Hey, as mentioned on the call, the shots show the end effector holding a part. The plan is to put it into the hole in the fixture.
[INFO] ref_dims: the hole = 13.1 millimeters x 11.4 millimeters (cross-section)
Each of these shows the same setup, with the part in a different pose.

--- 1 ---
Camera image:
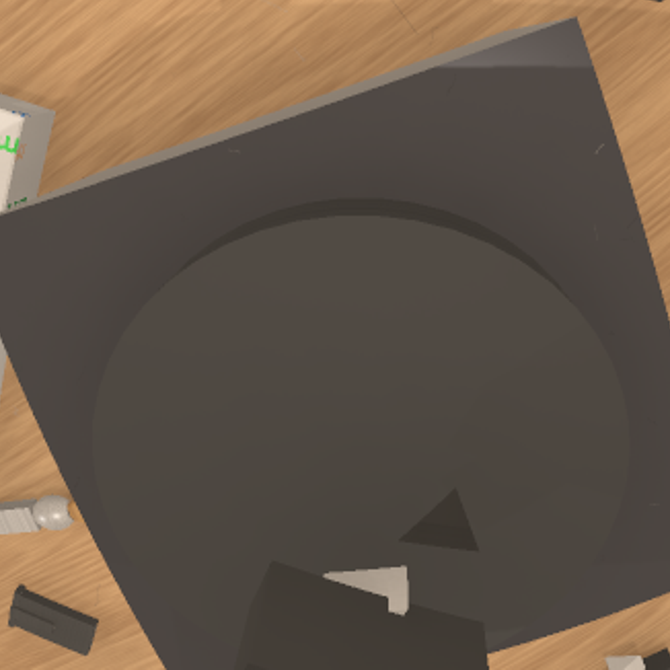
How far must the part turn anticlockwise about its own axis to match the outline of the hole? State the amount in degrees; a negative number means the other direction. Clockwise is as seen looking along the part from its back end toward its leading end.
+41

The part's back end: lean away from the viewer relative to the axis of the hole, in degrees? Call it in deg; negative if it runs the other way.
+4

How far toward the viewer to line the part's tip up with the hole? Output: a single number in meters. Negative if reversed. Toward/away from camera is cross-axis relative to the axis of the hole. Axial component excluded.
+0.004
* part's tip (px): [369, 586]
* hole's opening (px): [444, 527]
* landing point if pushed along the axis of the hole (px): [370, 550]

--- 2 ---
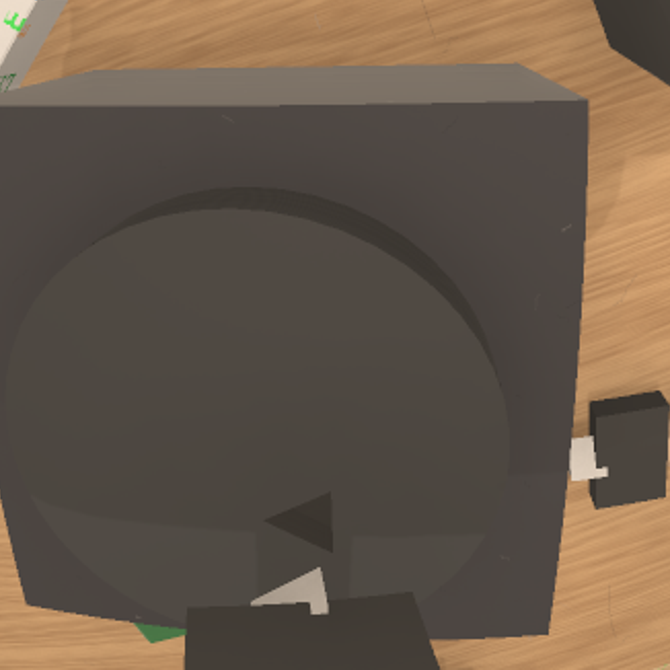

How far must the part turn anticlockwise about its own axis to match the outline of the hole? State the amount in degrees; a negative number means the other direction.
0

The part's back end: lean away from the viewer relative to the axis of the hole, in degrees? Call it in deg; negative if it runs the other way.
-5

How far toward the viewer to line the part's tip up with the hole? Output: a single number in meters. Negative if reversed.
+0.002
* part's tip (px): [297, 598]
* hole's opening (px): [308, 522]
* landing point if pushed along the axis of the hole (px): [309, 532]

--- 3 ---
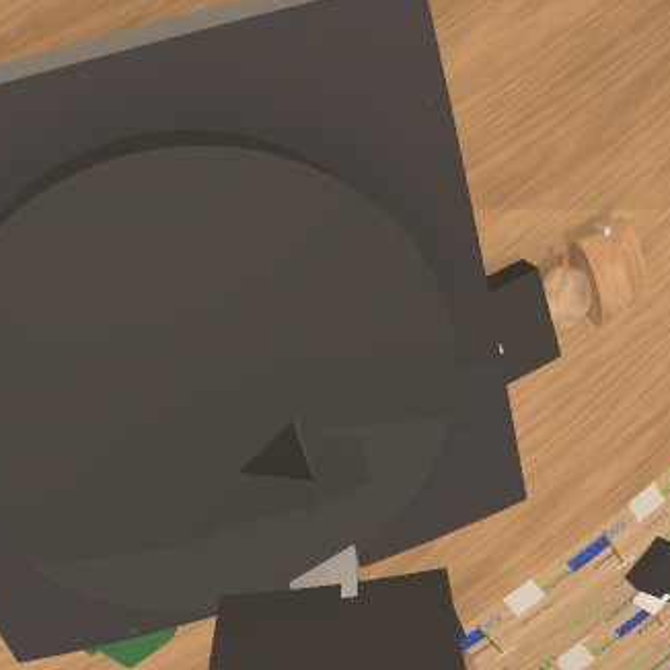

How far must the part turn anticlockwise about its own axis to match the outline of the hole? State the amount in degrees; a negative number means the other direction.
+4

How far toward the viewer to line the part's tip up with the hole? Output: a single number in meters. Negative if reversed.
+0.010
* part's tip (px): [337, 575]
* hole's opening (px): [284, 457]
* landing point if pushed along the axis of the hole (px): [303, 504]

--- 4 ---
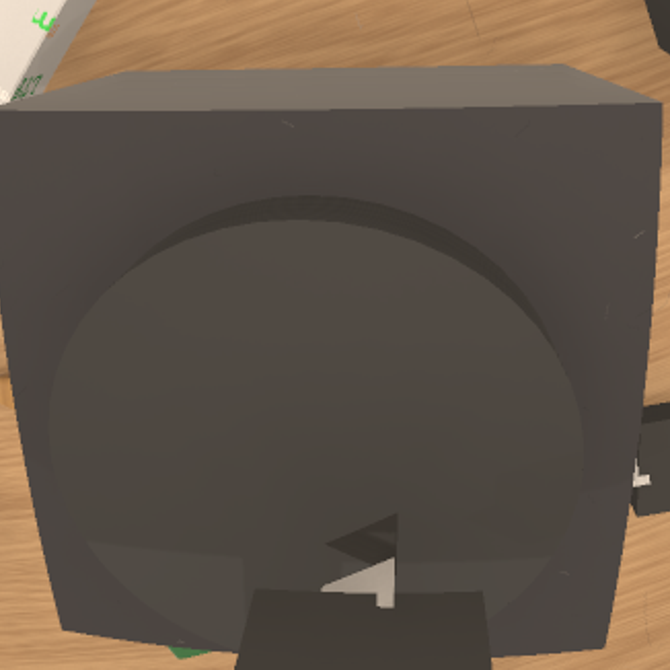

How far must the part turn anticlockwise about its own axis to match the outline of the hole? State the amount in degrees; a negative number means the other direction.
0

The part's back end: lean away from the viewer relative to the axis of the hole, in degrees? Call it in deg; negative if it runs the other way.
0

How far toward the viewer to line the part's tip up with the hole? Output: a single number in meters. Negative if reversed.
0.000
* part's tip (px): [370, 586]
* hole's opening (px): [372, 544]
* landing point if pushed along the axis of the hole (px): [372, 544]

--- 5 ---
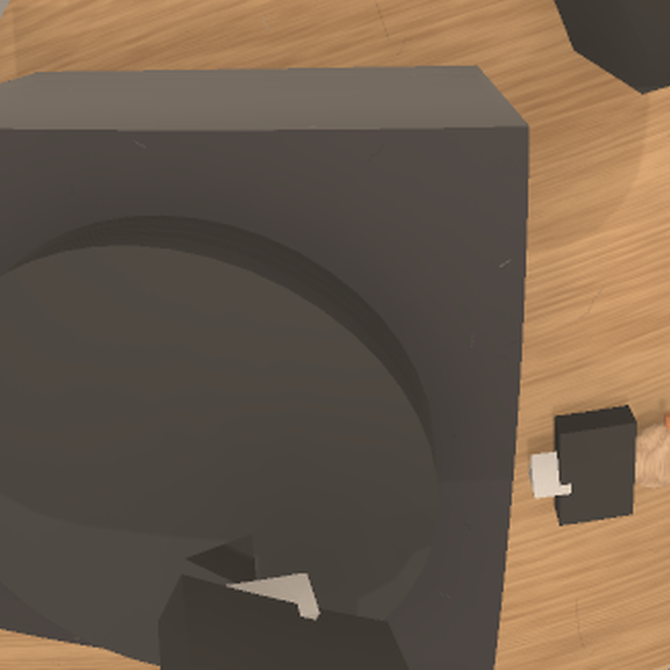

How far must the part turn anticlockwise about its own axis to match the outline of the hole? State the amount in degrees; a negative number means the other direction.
+26

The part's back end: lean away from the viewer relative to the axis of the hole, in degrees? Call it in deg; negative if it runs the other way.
-8

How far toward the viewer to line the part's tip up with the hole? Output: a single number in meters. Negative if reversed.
-0.004
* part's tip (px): [268, 595]
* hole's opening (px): [231, 562]
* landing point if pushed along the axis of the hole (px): [276, 557]

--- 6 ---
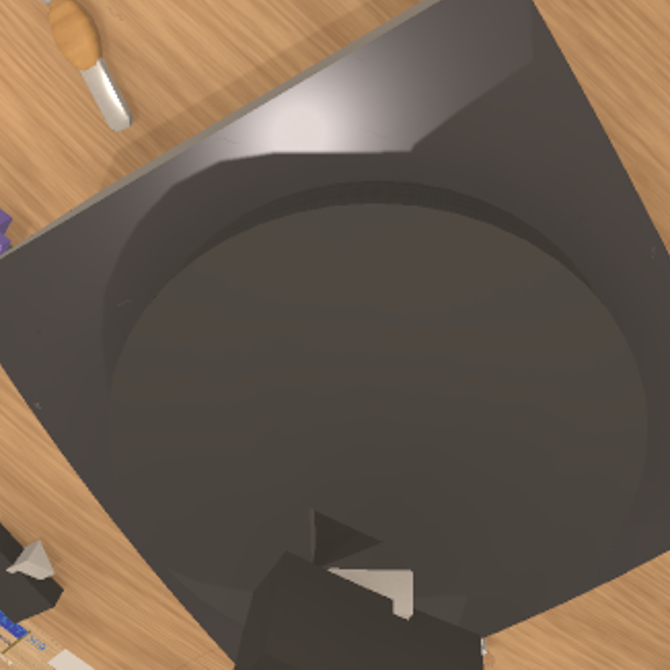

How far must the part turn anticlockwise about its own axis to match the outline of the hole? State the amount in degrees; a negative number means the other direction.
-29

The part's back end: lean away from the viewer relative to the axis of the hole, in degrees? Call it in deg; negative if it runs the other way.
0
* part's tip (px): [370, 586]
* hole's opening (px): [334, 541]
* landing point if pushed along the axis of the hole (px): [372, 542]

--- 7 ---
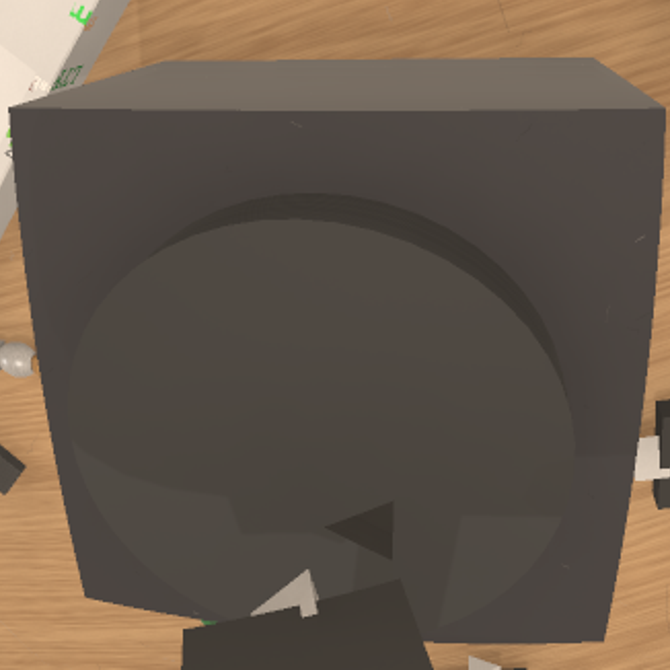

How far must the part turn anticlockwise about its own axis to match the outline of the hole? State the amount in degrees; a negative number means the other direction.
-12

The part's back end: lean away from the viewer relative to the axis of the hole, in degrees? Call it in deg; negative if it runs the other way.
-9

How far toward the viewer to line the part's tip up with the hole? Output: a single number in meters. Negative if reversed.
+0.003
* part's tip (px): [295, 602]
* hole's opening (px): [369, 530]
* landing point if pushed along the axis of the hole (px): [317, 532]

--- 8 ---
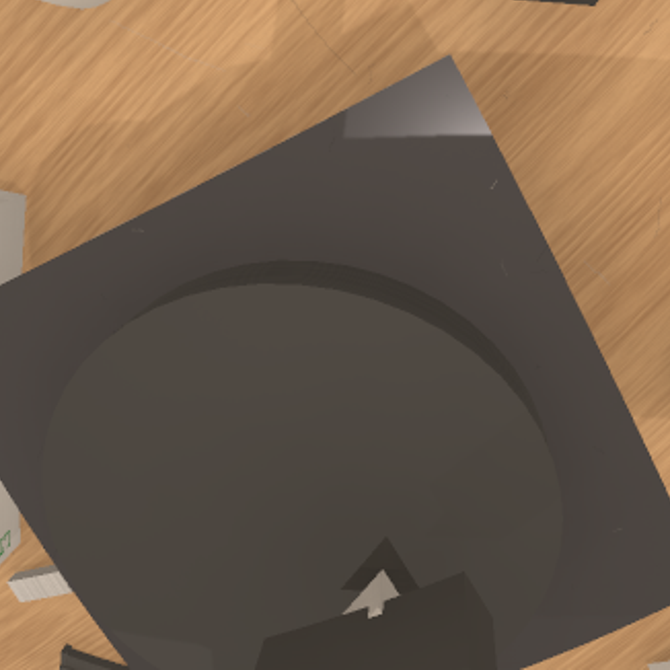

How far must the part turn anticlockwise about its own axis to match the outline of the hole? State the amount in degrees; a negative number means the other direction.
0

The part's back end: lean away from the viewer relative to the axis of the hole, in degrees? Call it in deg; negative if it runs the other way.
0

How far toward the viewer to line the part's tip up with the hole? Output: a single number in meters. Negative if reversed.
0.000
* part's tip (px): [380, 603]
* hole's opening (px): [383, 574]
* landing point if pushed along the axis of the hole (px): [383, 574]
